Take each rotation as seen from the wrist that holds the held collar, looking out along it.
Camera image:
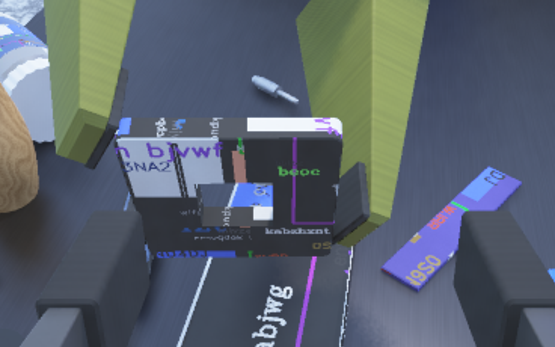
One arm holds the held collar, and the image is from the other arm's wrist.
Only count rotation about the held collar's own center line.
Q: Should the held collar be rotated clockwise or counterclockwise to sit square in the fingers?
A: Counterclockwise
